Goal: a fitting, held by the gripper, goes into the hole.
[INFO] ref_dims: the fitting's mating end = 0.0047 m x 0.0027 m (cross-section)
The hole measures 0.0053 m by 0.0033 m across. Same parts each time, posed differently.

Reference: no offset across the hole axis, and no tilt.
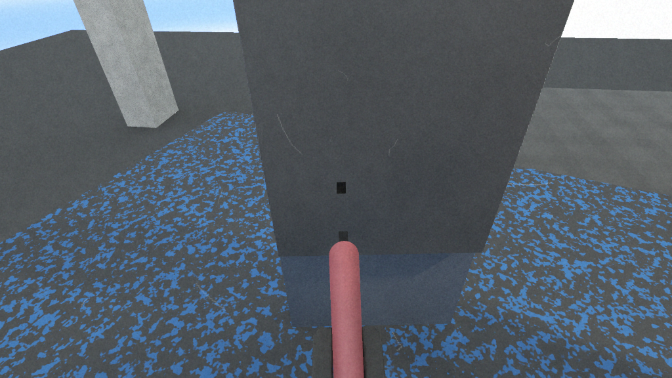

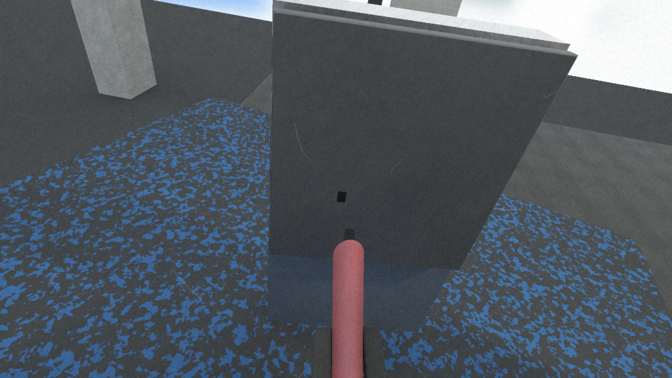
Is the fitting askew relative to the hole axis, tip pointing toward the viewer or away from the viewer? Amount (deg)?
1.7° toward

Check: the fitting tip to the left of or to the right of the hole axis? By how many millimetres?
2 mm right

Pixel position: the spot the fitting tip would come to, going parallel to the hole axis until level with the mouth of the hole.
(346, 179)

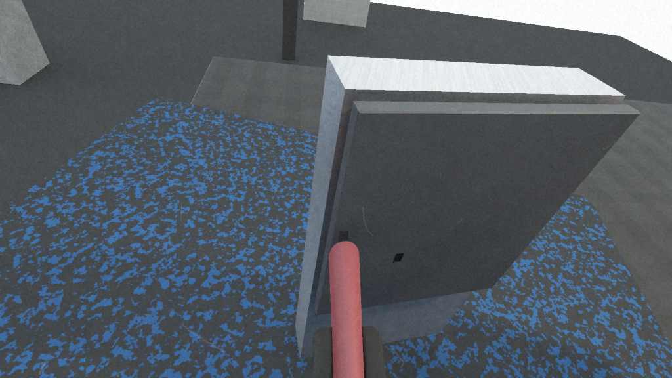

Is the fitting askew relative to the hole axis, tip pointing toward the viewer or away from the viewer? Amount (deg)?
10.7° away

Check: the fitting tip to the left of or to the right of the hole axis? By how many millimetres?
15 mm left

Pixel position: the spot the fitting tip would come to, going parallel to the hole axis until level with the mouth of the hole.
(340, 229)

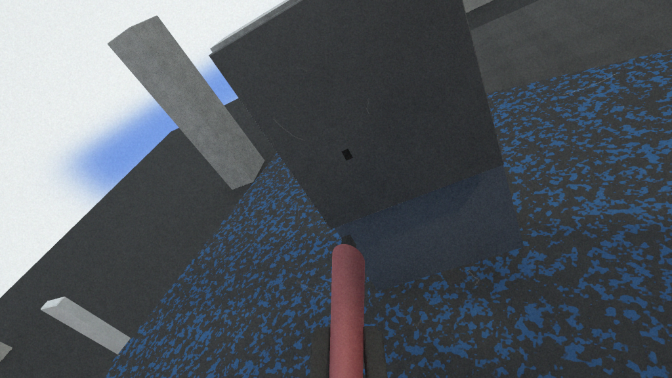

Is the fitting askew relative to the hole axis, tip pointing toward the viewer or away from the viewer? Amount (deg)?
2.5° away

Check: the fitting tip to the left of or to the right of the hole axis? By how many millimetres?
0 mm

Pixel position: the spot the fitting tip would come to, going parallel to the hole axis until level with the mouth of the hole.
(346, 152)

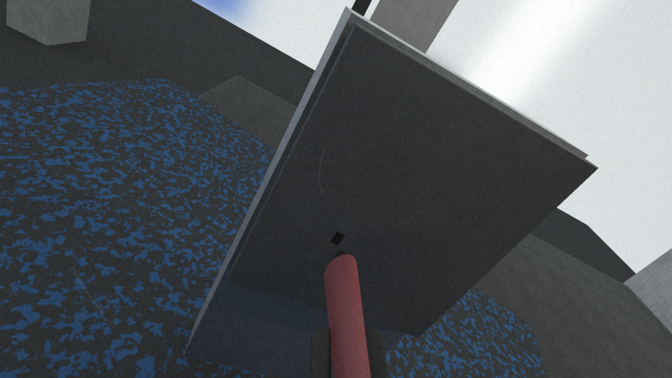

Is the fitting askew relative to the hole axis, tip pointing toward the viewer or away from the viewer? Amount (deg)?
11.8° away

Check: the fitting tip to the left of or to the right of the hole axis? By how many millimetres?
0 mm

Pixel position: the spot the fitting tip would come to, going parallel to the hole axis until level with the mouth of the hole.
(337, 235)

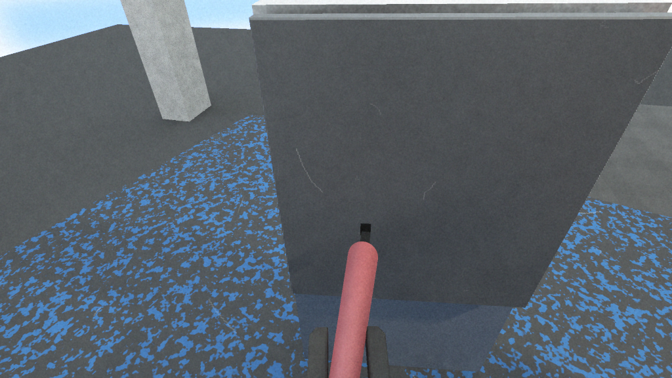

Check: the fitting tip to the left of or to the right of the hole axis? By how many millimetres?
0 mm

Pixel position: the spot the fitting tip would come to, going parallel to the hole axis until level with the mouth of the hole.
(366, 225)

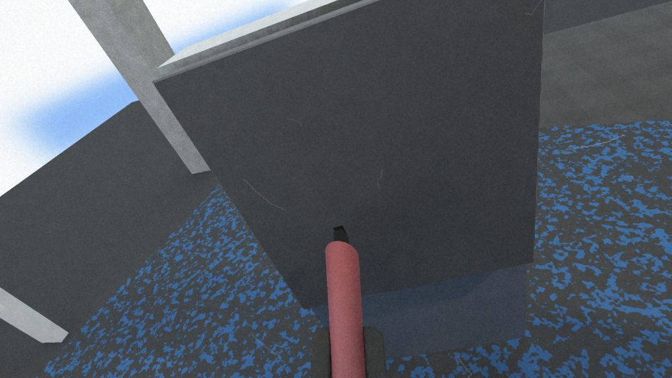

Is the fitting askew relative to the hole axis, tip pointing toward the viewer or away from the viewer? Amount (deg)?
1.9° toward

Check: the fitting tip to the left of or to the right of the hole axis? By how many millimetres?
0 mm

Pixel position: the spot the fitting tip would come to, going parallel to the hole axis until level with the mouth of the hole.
(340, 221)

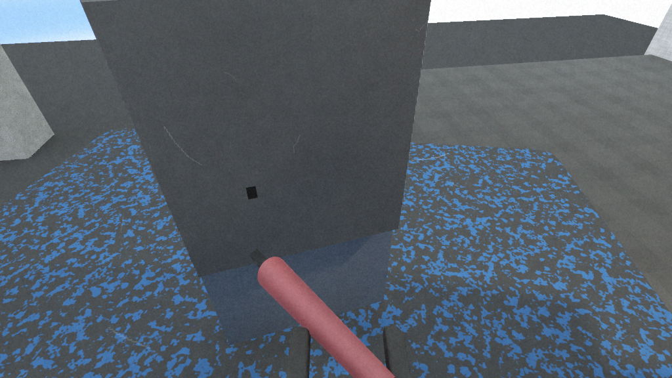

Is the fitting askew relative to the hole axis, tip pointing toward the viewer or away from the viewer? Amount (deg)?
0.4° toward

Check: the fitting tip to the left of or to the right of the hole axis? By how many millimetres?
2 mm left

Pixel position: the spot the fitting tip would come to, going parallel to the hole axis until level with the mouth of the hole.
(246, 194)
